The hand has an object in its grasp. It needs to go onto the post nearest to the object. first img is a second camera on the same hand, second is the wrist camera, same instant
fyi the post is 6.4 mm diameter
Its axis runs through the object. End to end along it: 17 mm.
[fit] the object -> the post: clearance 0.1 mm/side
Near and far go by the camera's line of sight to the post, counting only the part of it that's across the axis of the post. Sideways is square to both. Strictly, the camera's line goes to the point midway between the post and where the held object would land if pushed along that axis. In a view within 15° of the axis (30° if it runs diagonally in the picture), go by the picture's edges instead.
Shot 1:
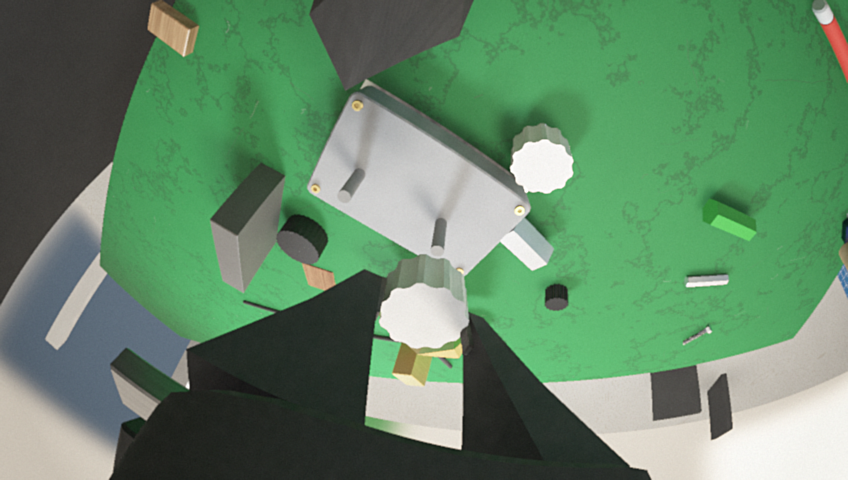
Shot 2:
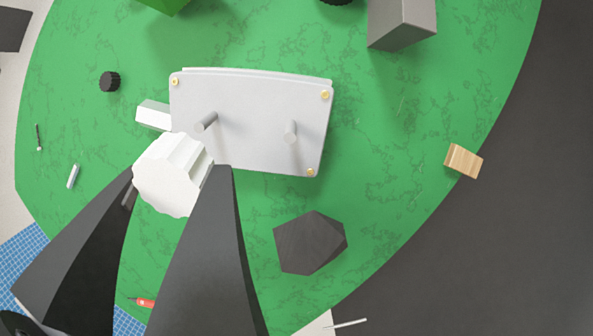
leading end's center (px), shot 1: (425, 288)
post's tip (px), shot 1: (437, 251)
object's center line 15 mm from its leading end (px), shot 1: (423, 315)
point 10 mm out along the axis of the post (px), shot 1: (435, 265)
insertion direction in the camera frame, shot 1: [0.12, -0.59, 0.80]
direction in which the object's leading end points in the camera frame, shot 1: [0.05, -0.49, 0.87]
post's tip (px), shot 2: (198, 128)
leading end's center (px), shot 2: (182, 163)
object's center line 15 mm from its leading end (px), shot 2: (167, 186)
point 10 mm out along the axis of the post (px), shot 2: (191, 134)
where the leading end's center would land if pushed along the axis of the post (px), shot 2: (207, 136)
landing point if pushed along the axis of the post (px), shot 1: (433, 240)

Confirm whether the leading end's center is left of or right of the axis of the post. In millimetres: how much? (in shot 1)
left, 2.4 mm

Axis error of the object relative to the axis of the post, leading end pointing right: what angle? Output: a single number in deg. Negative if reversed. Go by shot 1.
-3

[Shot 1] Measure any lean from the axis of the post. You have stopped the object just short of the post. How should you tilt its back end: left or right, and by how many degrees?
Left, 3°

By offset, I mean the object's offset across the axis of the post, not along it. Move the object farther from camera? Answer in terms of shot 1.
Yes

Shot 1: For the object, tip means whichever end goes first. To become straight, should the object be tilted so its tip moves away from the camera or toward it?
It should be tilted so its tip moves toward the camera.

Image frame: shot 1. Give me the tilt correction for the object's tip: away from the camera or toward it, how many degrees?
Toward the camera, 7°

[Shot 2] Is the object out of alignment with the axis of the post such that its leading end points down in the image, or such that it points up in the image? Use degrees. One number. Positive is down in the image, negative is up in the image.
-6

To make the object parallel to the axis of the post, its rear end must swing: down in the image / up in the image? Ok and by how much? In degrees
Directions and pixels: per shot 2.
up, 6°
